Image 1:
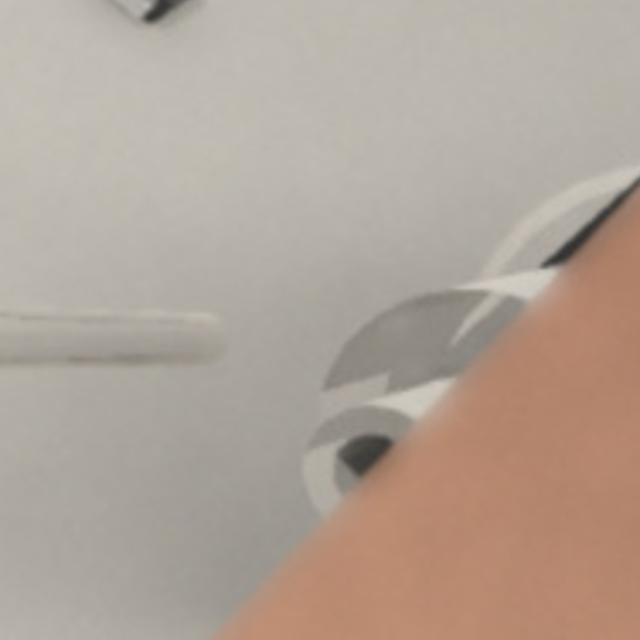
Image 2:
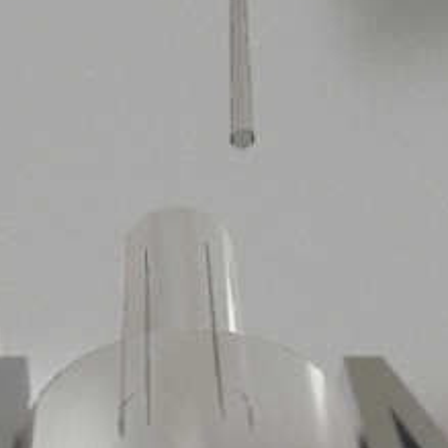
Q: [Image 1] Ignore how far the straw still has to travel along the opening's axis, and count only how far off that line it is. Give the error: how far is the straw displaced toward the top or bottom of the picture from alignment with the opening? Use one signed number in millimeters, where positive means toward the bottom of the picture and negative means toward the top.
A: -16.3 mm
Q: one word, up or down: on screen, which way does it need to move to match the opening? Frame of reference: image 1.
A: down
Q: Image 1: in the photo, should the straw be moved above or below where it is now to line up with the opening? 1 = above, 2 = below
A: 2
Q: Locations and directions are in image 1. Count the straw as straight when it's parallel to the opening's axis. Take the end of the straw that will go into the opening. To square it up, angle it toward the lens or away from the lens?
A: Toward the lens
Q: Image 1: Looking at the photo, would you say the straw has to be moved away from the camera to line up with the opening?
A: Yes
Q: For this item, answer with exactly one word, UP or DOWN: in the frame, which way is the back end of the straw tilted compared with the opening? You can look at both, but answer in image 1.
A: UP
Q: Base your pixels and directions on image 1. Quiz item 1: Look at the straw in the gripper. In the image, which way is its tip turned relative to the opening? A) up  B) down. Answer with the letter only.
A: B
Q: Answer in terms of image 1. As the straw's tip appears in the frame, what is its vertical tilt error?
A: Tip tilted down
